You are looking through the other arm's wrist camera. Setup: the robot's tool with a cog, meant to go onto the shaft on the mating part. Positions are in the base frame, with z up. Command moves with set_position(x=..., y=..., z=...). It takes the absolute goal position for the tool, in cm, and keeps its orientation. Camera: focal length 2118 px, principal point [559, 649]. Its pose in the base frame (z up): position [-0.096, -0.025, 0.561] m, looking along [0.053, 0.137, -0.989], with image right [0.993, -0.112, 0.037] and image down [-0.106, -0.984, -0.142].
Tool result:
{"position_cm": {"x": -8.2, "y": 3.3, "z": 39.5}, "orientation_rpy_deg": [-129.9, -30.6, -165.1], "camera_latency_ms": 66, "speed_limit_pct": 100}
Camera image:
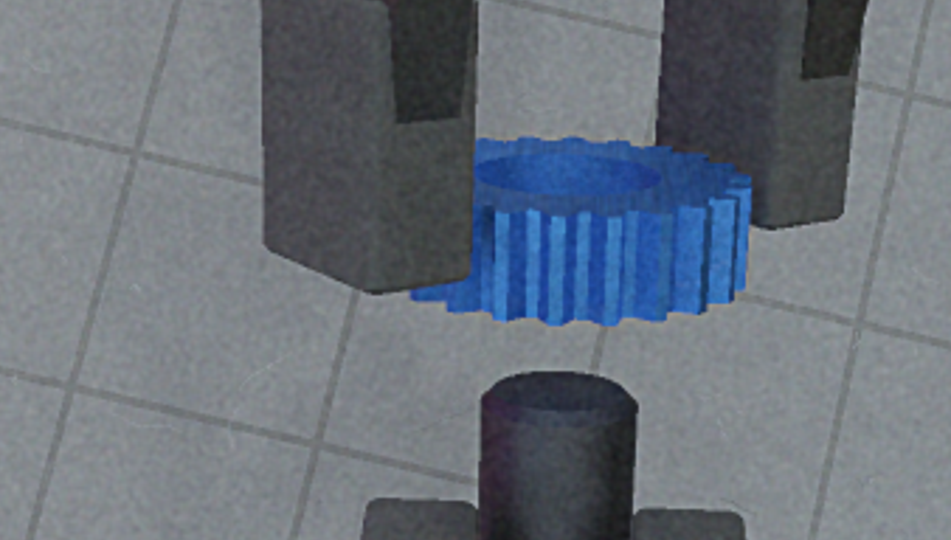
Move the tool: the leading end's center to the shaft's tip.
set_position(x=-8.3, y=2.5, z=38.9)
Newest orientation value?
[-129.9, -30.6, -165.1]
